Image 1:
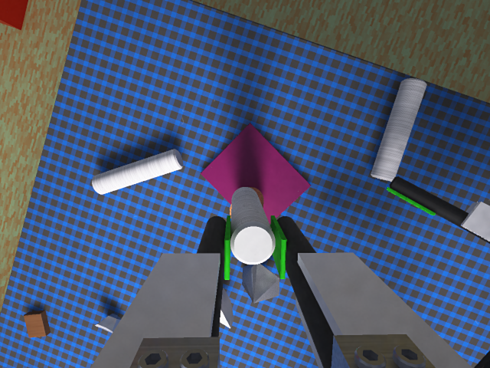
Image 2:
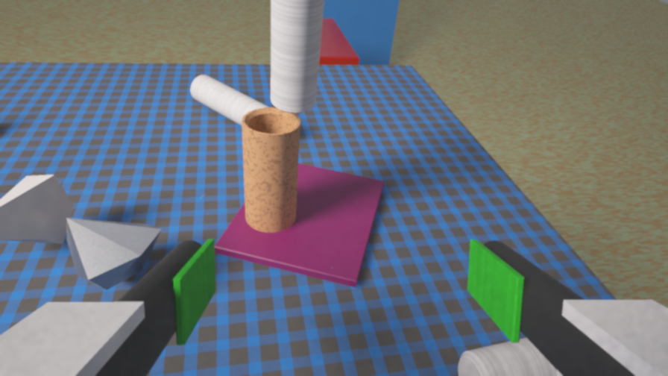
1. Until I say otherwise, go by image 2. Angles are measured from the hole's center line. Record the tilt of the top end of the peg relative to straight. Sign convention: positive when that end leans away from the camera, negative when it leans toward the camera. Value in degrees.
-8°
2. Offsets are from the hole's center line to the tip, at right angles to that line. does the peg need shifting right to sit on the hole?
no
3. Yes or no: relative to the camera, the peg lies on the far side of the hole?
Yes
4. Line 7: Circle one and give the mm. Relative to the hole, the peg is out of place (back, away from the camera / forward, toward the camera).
Back, away from the camera, 6.0 mm
